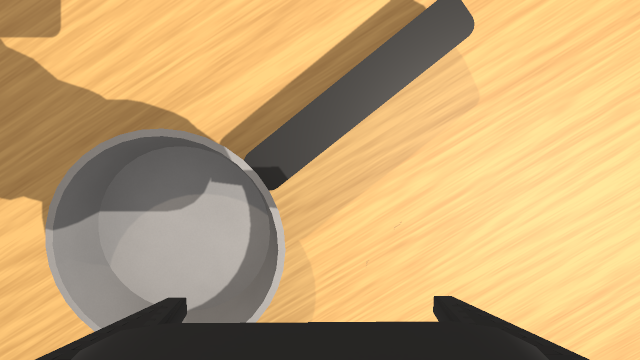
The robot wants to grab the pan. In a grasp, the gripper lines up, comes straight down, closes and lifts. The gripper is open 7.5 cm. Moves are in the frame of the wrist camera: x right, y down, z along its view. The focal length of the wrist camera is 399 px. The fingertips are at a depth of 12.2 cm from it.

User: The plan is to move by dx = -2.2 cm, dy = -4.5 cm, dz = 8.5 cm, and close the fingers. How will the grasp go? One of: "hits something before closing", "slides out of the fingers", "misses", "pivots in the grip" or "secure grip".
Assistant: pivots in the grip

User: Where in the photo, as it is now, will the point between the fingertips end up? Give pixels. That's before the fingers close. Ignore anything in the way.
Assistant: [272, 167]

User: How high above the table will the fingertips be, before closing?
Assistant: 1.5 cm
